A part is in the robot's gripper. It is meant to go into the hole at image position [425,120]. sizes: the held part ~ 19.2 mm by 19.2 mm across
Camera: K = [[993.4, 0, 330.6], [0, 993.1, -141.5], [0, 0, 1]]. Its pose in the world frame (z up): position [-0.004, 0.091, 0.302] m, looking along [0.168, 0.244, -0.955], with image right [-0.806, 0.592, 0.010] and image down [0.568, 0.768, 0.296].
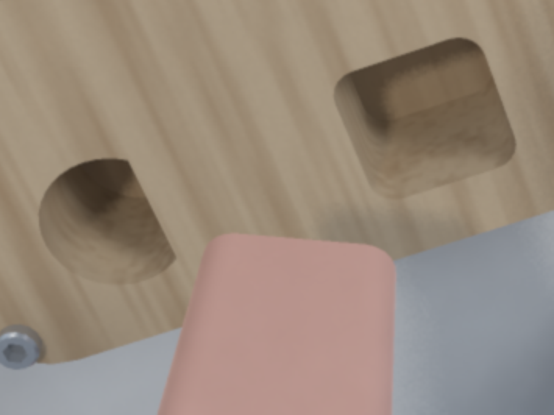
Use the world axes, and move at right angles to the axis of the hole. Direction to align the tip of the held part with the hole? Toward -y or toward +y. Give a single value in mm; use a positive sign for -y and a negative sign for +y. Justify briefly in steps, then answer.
Move to the right ≈ 15.9 mm, along [-0.85, 0.53, 0.00]
Move further from the camera ≈ -3.7 mm, along [0.53, 0.85, 0.00]
y: 15.9 × 0.53 + -3.7 × 0.85 = 5.3 mm
Answer: -5.3
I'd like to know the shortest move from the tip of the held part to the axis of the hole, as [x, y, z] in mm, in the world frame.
[-15.4, 5.3, 0.0]
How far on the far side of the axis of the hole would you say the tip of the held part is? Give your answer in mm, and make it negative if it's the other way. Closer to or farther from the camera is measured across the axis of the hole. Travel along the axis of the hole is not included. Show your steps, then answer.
Tip at [298, 310], hole at [425, 120]
Gap along the axis ≈ 27.3 mm
Pushed straight in, it lands at [302, 154]
Its miss has a component of 25.2 px further from the camera
Scale that way ≈ 6.86 px/mm
Offset = 25.2 / 6.86 = 3.7 mm
Answer: 3.7
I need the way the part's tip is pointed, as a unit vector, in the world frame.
[-0.10, 0.02, -0.99]
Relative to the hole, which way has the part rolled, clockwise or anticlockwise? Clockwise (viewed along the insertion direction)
Clockwise
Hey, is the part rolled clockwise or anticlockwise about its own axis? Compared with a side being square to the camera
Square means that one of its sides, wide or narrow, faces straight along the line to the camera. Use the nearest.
Anticlockwise
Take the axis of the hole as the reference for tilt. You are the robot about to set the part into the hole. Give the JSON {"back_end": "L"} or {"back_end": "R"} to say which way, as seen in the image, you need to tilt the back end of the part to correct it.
{"back_end": "R"}
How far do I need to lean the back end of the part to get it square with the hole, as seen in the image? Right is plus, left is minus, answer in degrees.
5°
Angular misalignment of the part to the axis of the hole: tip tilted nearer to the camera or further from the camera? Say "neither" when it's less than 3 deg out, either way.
neither
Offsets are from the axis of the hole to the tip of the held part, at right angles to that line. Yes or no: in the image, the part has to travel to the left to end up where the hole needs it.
No
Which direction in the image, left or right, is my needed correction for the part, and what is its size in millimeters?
Right, 15.9 mm
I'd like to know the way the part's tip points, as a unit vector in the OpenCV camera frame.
[0.08, -0.33, 0.94]
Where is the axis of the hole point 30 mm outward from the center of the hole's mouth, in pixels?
[456, 289]
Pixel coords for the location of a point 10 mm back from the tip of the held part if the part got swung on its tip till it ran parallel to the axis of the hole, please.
[295, 390]
